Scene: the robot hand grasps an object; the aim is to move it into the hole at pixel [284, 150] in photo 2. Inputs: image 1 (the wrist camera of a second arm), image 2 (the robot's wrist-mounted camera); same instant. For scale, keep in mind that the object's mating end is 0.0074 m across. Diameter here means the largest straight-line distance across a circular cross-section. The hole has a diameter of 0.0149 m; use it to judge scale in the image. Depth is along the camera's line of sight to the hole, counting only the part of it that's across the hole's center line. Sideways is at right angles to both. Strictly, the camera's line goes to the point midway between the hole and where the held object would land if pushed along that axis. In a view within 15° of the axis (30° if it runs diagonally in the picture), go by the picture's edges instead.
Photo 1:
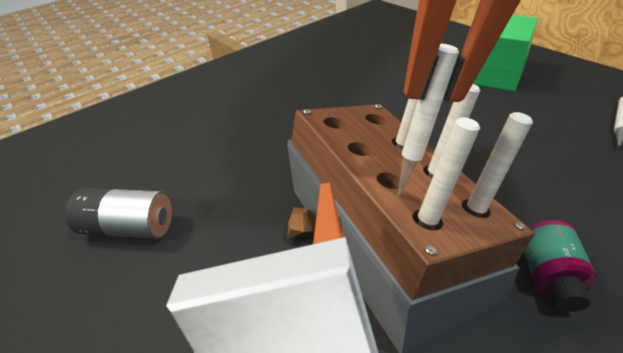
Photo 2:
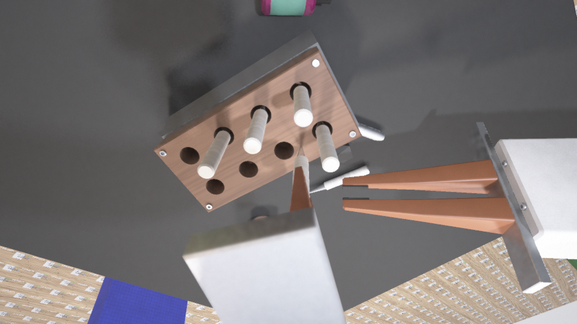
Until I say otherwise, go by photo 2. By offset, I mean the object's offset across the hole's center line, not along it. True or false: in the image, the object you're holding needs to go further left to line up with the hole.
True
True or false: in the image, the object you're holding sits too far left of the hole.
False
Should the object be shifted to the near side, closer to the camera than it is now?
No
